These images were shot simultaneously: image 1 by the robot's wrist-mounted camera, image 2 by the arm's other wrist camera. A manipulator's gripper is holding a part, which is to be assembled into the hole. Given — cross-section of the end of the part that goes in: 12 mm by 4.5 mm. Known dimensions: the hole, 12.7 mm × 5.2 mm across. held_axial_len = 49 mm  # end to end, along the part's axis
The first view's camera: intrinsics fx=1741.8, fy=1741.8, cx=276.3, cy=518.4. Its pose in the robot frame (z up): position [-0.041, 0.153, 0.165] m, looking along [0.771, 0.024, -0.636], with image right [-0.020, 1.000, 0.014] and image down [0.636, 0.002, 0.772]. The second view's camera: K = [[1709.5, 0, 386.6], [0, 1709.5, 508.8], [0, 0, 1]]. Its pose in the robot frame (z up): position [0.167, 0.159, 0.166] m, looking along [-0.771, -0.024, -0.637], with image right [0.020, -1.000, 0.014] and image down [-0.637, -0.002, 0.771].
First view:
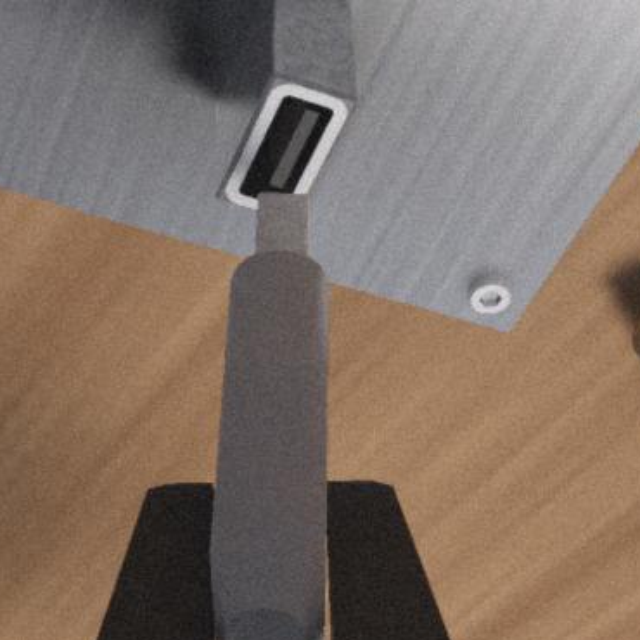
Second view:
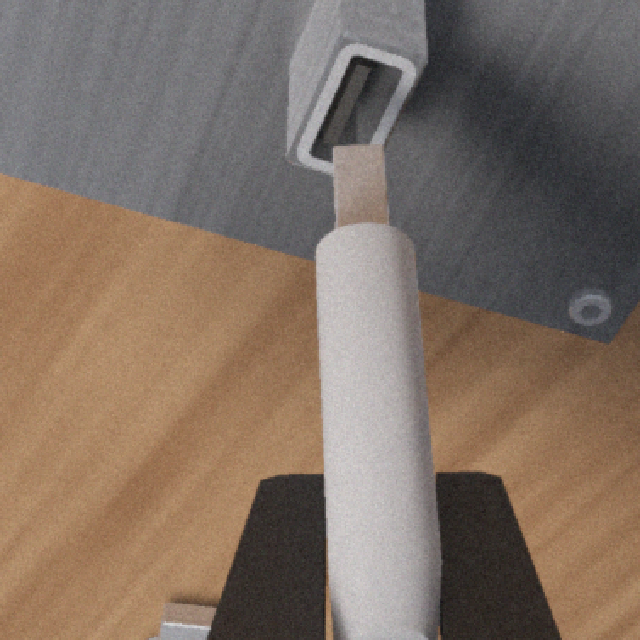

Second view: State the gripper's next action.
Tilt the part's rear end 2° to the left and 5° nearer to the camera, pivoting on its tip. Turn it 22° clockwise, as seen from its rear end. Move the part 0.08 cm further from the camera. Then guide it straight in.
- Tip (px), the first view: (283, 246)
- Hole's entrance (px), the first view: (285, 152)
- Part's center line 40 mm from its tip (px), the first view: (270, 568)
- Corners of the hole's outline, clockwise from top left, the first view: (284, 92), (336, 109), (286, 208), (236, 193)
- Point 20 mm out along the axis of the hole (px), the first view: (289, 297)
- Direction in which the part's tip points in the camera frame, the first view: [0.03, -0.72, 0.70]
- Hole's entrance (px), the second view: (355, 113)
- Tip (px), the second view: (359, 192)
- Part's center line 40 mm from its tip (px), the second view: (383, 564)
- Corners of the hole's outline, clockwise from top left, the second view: (352, 52), (405, 69), (357, 170), (307, 155)
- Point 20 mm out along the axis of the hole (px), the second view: (355, 255)
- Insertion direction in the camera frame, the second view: [-0.01, -0.77, 0.64]
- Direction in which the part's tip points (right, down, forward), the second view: [-0.06, -0.82, 0.57]
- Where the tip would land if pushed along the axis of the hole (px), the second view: (358, 106)
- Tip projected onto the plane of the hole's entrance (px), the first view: (281, 158)
